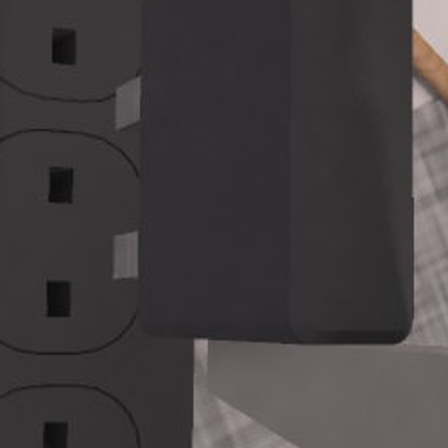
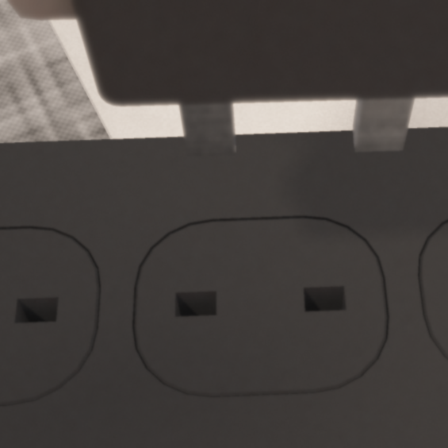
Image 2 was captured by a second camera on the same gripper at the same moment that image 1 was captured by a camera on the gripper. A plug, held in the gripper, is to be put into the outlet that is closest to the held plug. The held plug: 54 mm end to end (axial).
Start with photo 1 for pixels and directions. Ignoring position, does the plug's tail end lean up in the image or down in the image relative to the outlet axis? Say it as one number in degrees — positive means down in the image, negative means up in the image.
-1
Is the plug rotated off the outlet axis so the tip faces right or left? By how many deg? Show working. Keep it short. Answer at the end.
Tip at x=125, y=184
50 mm back along its center line: x=335, y=120
If it were straight, that would be at x=282, y=120
The difference has a component of 55.1 px right
At about 8.95 px/mm, that's 55.1 / 8.95 = 6.2 mm
Its tail end leans asin(6.2 / 50) = 7° that way, so its tip points left
So: Left, 7°
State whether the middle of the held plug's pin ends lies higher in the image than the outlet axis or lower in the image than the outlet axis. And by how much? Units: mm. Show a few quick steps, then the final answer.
Tip at x=125, y=184, outlet at x=59, y=241
Gap along the axis ≈ 41.8 mm
Pushed straight in, it lands at x=59, y=211
Its miss has a component of 30.3 px up in the image
Scale that way ≈ 5.17 px/mm
Offset = 30.3 / 5.17 = 5.9 mm
So: Higher, 5.9 mm
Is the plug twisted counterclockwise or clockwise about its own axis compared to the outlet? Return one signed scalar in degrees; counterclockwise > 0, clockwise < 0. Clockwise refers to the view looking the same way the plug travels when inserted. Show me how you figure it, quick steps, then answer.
Across its tip, its midline runs from x=124, y=279 to x=126, y=91
Matched to the outlet, that would run from x=124, y=279 to x=126, y=91
So it's rolled about 0°
So: 0
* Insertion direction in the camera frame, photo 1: [-0.35, 0.03, 0.94]
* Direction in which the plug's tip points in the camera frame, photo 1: [-0.46, 0.04, 0.89]
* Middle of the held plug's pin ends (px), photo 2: x=294, y=142
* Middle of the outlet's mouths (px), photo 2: x=260, y=301
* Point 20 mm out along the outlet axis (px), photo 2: x=256, y=236
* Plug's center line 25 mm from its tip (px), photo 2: x=298, y=17
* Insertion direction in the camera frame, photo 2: [0.01, 0.51, 0.86]
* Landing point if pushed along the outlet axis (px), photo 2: x=294, y=298
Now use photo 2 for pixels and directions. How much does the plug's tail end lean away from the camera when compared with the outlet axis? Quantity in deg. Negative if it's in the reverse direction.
-7
